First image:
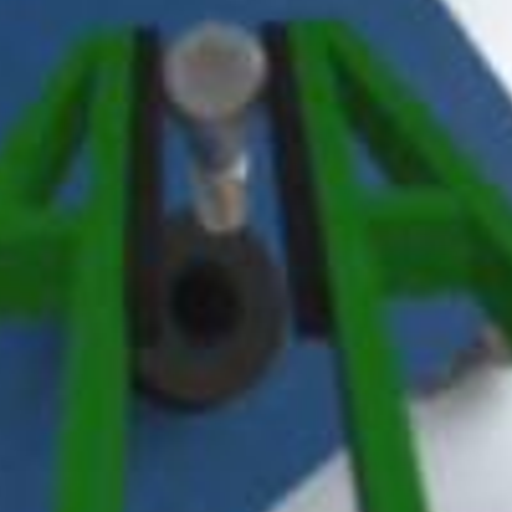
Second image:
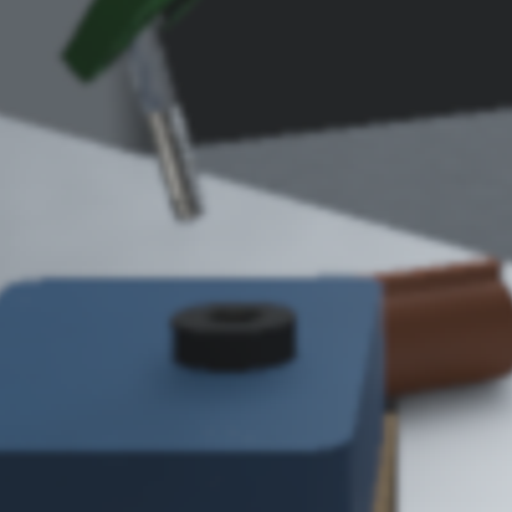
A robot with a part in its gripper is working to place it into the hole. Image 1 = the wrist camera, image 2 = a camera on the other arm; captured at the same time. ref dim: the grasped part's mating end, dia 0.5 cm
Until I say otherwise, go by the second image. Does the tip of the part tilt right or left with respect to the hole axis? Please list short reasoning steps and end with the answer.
Tip at (190, 214)
20 mm back along its center line: (153, 87)
If it were straight, that would be at (185, 73)
The difference has a component of 32.0 px left
At about 7.27 px/mm, that's 32.0 / 7.27 = 4.4 mm
Its rear end leans asin(4.4 / 20) = 13° that way, so its tip points right
Final answer: right

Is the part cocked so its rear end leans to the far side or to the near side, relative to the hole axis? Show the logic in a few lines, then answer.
If it were straight, the part would be seen about 79° from end-on
It's seen about 64° from end-on
Its rear end leans 79 - 64 = 15° to the near side, so its tip points to the far side
Final answer: near side

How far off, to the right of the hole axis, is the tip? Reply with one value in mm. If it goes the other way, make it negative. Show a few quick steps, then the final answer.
Tip at (190, 214), hole at (233, 315)
Gap along the axis ≈ 14.4 mm
Pushed straight in, it lands at (194, 315)
Its miss has a component of 38.8 px left
Scale that way ≈ 7.12 px/mm
Offset = 38.8 / 7.12 = 5.4 mm
Final answer: -5.4
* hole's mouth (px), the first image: (202, 301)
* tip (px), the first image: (220, 206)
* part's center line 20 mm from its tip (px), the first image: (216, 132)
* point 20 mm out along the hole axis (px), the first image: (273, 247)
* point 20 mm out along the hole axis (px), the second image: (228, 174)
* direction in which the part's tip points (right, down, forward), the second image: [0.25, 0.90, 0.36]
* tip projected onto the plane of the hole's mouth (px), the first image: (174, 248)

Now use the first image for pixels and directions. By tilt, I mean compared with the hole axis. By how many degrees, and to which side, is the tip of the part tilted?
20° to the right

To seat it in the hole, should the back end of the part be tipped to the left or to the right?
right
